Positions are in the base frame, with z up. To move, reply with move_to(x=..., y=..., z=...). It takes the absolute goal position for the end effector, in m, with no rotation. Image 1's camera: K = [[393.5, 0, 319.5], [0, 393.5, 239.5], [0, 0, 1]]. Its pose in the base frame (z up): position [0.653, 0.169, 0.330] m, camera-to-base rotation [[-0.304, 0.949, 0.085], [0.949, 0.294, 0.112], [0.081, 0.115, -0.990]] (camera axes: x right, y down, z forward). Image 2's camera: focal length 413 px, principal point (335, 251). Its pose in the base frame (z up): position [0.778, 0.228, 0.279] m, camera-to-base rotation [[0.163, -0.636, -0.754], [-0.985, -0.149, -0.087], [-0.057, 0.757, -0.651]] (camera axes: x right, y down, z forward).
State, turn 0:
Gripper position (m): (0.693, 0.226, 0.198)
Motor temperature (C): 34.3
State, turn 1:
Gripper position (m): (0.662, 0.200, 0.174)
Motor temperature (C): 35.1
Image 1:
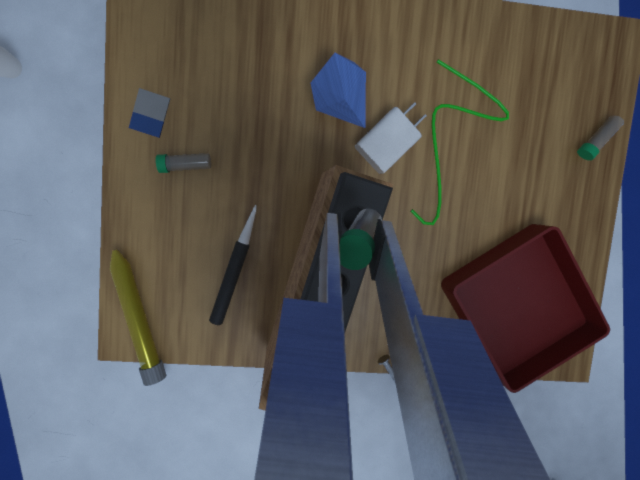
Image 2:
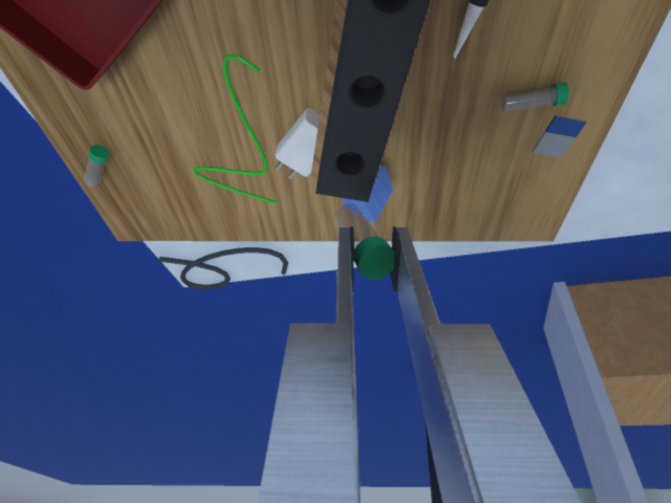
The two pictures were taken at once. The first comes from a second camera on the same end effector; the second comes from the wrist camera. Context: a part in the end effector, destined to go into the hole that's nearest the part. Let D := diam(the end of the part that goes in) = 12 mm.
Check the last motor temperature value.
35.1 C
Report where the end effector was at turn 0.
(0.693, 0.226, 0.198)
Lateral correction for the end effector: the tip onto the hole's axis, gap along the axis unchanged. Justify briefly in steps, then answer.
Now at (0.662, 0.200, 0.174)
Move by (0.002, 0.000, 0.000)
x: 0.662 + 0.002 = 0.664
y: 0.200 + 0.000 = 0.200
z: 0.174 + 0.000 = 0.174
Final answer: move_to(x=0.664, y=0.200, z=0.174)
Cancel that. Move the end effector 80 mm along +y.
move_to(x=0.662, y=0.280, z=0.174)
